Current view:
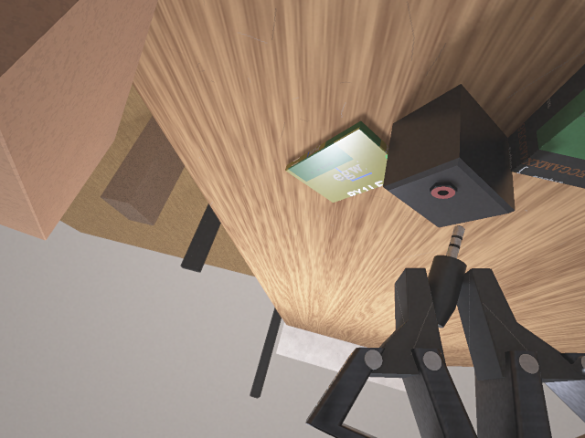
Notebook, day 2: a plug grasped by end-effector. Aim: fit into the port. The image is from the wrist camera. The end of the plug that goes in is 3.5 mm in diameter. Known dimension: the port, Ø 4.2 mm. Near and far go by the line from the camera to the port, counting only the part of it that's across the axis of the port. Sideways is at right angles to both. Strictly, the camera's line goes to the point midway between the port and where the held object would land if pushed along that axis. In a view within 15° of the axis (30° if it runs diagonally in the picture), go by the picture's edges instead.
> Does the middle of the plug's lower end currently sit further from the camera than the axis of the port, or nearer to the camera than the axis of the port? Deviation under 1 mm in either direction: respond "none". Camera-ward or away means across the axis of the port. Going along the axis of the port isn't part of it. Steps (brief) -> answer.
Tip at (459, 227), port at (443, 192)
Gap along the axis ≈ 18.7 mm
Pushed straight in, it lands at (460, 184)
Its miss has a component of 8.2 px nearer to the camera
Scale that way ≈ 1.42 px/mm
Offset = 8.2 / 1.42 = 5.8 mm
Final answer: nearer
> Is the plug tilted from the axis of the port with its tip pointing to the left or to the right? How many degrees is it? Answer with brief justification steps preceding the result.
Tip at (459, 227)
30 mm back along its center line: (437, 305)
If it were straight, that would be at (458, 310)
The difference has a component of 21.5 px to the left
At about 3.55 px/mm, that's 21.5 / 3.55 = 6.1 mm
Its back end leans asin(6.1 / 30) = 12° that way, so its tip points to the right
Final answer: 12° right
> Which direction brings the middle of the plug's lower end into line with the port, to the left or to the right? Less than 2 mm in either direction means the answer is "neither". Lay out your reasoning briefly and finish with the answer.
Tip at (459, 227), port at (443, 192)
Gap along the axis ≈ 18.7 mm
Pushed straight in, it lands at (460, 184)
Its miss has a component of 17.5 px to the right
Scale that way ≈ 2.84 px/mm
Offset = 17.5 / 2.84 = 6.2 mm
Final answer: left
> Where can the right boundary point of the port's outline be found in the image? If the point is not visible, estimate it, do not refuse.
(448, 192)
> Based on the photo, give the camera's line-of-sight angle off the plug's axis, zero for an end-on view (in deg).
63
